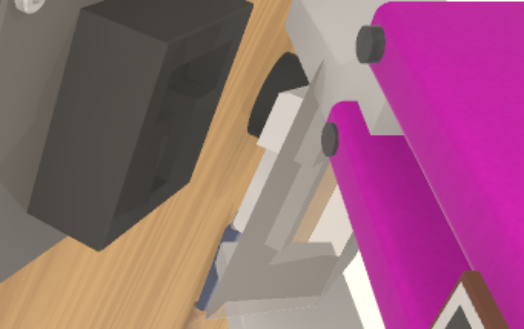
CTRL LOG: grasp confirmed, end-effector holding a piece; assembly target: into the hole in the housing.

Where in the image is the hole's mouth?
(180, 124)
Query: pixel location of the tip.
(267, 155)
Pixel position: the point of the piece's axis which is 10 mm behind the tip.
(321, 179)
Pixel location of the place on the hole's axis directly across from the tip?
(261, 160)
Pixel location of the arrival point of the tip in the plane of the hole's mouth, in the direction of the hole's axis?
(187, 120)
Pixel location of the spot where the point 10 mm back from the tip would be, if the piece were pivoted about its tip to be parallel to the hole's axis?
(321, 179)
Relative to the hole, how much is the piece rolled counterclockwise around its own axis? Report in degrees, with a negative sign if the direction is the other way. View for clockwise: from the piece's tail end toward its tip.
-10
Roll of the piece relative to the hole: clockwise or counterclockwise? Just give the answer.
clockwise
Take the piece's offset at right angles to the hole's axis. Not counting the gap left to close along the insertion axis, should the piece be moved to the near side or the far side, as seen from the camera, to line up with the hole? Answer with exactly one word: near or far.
near
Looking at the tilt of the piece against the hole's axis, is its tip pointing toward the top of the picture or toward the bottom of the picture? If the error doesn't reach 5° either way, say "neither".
neither
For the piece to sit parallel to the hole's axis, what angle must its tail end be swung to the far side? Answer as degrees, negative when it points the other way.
0
